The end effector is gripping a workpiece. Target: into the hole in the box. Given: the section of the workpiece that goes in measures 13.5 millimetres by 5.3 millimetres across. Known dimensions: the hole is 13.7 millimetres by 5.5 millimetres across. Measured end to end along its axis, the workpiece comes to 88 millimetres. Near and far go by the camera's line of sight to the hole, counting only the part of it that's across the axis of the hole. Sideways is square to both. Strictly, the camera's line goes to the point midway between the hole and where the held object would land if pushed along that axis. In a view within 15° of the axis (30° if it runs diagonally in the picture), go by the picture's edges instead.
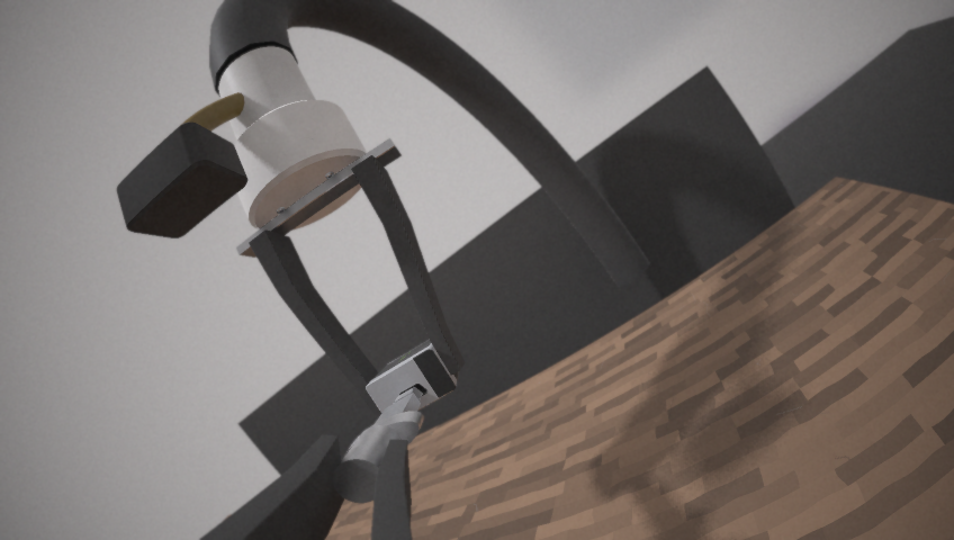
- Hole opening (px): (412, 393)
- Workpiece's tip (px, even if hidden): (408, 395)
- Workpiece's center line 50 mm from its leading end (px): (385, 434)
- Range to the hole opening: 21.2 cm
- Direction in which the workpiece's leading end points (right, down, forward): [0.02, -0.02, 1.00]
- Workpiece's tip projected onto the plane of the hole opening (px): (409, 395)
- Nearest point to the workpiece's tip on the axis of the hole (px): (412, 394)
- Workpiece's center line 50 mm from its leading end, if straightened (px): (385, 434)
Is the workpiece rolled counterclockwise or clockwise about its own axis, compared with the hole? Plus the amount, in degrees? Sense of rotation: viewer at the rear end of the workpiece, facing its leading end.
0°
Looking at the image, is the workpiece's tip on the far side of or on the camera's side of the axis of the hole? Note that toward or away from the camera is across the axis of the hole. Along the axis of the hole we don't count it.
Far side
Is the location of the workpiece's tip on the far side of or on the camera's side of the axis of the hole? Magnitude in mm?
Far side, 2 mm
